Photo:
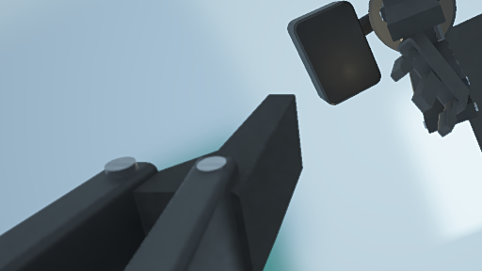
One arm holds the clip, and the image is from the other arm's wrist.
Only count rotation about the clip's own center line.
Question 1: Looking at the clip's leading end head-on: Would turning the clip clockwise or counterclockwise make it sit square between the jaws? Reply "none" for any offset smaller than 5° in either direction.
Clockwise

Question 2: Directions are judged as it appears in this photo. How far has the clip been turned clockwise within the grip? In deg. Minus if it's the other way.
-19

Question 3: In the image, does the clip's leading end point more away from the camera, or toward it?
Toward
